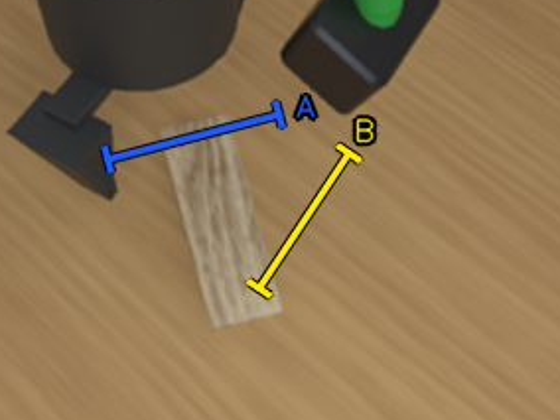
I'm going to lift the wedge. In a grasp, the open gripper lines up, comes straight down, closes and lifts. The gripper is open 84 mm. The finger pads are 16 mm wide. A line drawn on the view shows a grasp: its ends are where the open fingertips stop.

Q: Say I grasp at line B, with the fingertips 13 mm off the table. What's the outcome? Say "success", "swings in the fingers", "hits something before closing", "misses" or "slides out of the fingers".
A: misses
